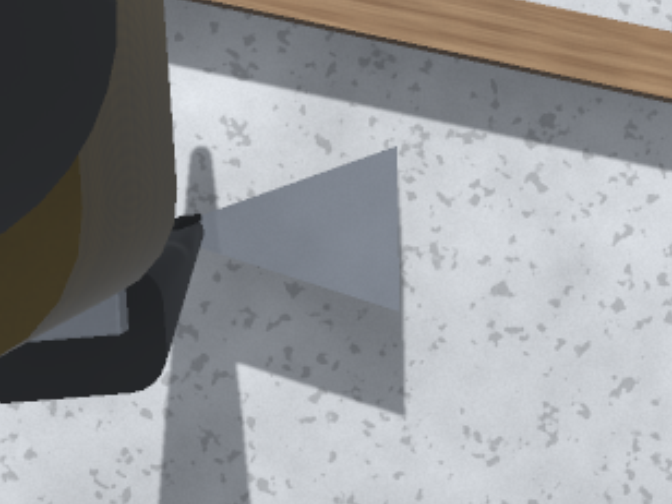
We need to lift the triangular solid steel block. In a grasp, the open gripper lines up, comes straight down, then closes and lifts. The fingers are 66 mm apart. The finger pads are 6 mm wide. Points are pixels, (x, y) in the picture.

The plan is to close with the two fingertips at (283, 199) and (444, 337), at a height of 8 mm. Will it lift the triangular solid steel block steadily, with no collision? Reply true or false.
false
